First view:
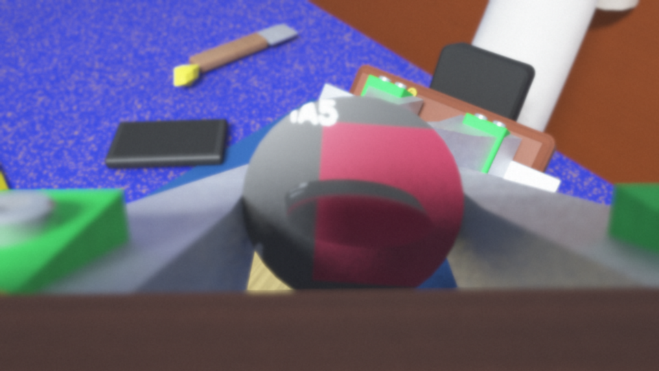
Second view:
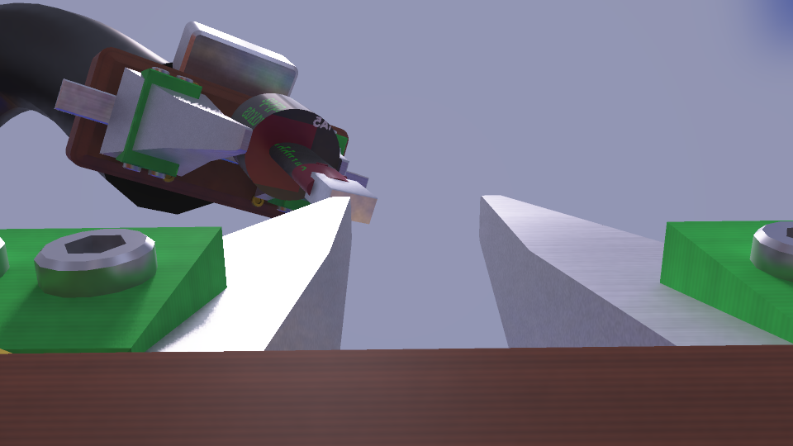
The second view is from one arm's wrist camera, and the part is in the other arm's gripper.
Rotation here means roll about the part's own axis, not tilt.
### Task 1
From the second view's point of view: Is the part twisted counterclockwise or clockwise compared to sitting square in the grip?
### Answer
counterclockwise
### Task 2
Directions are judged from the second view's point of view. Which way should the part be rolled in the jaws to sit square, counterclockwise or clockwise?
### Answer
clockwise
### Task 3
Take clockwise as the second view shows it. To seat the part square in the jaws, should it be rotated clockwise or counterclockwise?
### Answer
clockwise
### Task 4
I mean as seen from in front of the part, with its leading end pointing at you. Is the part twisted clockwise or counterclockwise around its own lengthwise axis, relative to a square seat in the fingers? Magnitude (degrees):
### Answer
5° counterclockwise
